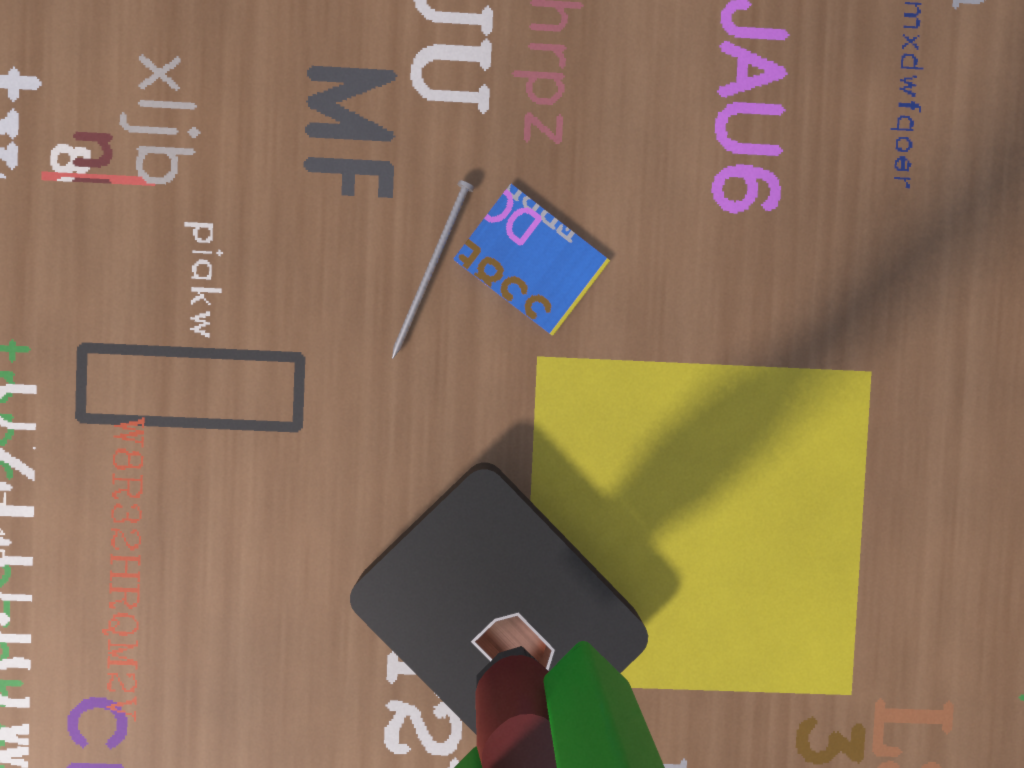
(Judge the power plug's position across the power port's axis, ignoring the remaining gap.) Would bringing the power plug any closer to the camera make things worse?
Yes

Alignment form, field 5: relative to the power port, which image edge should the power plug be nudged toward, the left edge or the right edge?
Left edge

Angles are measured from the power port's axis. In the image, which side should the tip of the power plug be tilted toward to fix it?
Right

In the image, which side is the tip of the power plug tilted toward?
Left
